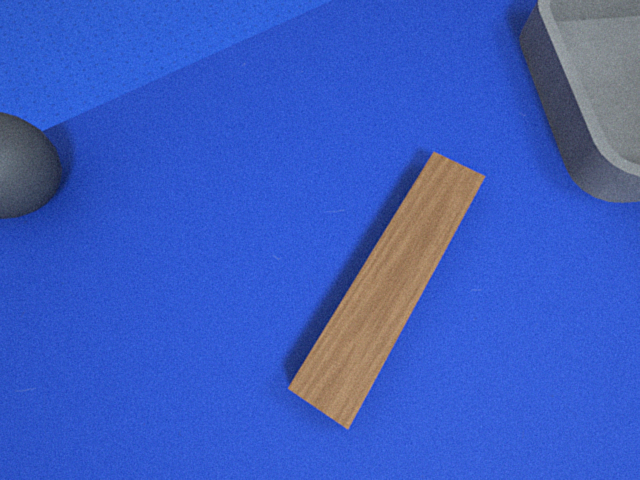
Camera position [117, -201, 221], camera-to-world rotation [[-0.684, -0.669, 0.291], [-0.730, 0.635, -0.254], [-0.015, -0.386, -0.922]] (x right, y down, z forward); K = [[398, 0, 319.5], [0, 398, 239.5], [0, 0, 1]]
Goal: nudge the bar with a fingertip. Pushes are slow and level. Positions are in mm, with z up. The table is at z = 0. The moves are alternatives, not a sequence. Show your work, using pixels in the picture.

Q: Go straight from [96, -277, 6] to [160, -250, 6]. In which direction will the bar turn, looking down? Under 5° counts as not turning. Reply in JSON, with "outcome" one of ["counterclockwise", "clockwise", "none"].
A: Center of mass: [394, 276]
Path: [457, 331] to [336, 280]
Looking along the push, its line passes 14 mm left of the center of mass.
Pushing on the left turns it clockwise.
Answer: {"outcome": "clockwise"}

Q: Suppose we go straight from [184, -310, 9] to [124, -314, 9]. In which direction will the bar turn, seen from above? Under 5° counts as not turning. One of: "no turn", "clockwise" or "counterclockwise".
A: Center of mass: [394, 276]
Path: [379, 187] to [461, 250]
Looking along the push, its line passes 38 mm left of the center of mass.
Pushing on the left turns it clockwise.
Answer: clockwise

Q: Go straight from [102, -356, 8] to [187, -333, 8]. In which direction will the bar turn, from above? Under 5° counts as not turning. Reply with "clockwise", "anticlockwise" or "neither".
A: Center of mass: [394, 276]
Path: [537, 230] to [401, 162]
Looking along the push, its line passes 69 mm right of the center of mass.
Pushing on the right turns it counterclockwise.
Answer: anticlockwise

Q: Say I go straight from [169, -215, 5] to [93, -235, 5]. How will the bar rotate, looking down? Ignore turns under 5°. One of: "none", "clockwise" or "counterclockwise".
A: Center of mass: [394, 276]
Path: [279, 312] to [406, 393]
Looking along the push, its line passes 50 mm right of the center of mass.
Pushing on the right turns it counterclockwise.
Answer: counterclockwise

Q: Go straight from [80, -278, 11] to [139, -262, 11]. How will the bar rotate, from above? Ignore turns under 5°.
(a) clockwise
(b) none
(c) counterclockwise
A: Center of mass: [394, 276]
Path: [485, 352] to [379, 290]
Looking along the push, its line passes 12 mm left of the center of mass.
Pushing on the left turns it clockwise.
Answer: a

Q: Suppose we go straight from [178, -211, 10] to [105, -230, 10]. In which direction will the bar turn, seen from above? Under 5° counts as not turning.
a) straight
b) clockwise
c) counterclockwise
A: Center of mass: [394, 276]
Path: [261, 303] to [385, 382]
Looking along the push, its line passes 52 mm right of the center of mass.
Pushing on the right turns it counterclockwise.
Answer: c
